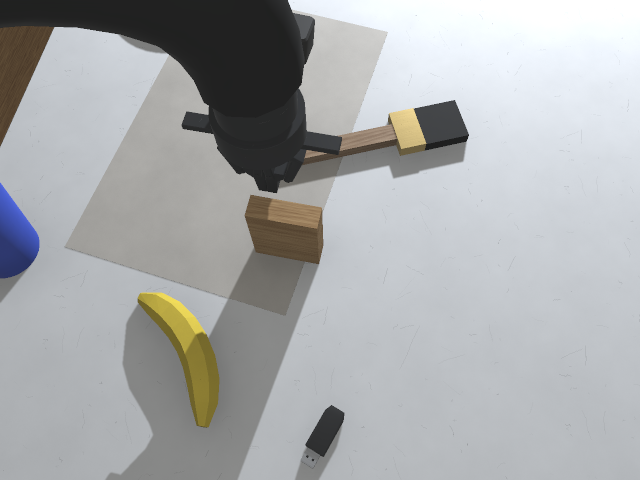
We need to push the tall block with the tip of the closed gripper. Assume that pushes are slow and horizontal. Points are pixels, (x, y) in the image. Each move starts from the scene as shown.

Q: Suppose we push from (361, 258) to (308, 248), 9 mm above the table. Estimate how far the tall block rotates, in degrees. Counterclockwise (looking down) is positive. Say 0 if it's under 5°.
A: 0

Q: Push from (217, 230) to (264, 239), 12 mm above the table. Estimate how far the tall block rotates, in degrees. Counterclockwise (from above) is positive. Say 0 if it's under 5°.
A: 0
